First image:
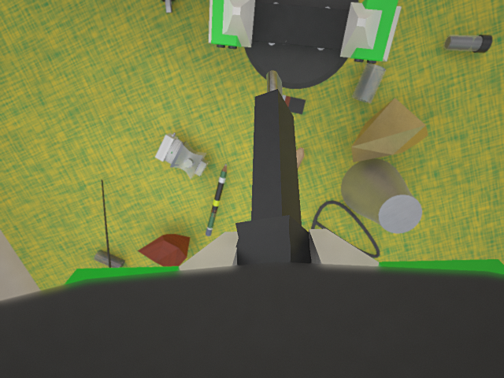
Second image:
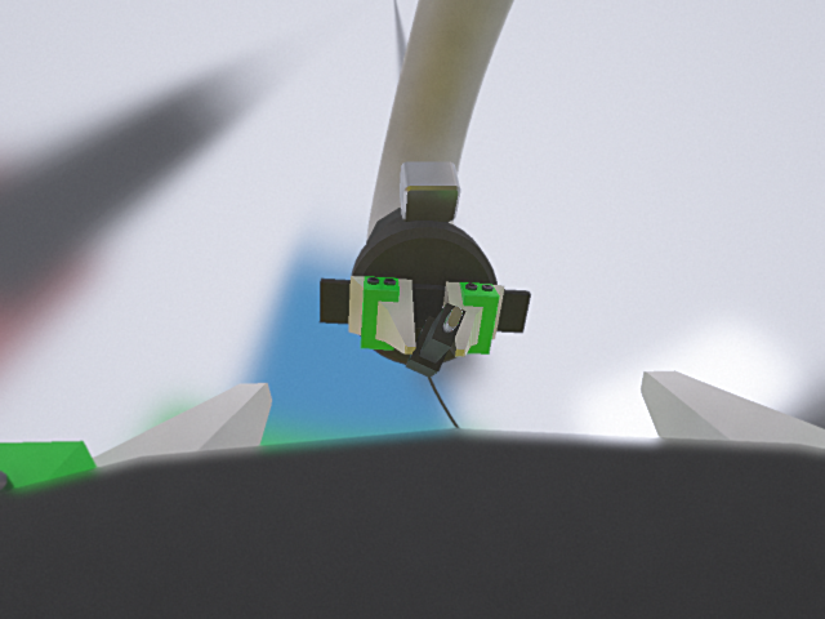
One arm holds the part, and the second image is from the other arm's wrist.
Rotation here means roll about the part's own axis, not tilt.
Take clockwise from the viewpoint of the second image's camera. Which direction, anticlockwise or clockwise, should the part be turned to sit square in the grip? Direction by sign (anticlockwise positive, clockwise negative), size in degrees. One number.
22
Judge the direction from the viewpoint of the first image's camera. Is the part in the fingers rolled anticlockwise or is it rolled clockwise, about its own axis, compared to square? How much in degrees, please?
anticlockwise, 22°
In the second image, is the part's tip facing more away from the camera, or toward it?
toward
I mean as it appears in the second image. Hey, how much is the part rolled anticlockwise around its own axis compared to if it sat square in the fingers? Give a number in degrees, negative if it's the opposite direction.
-22
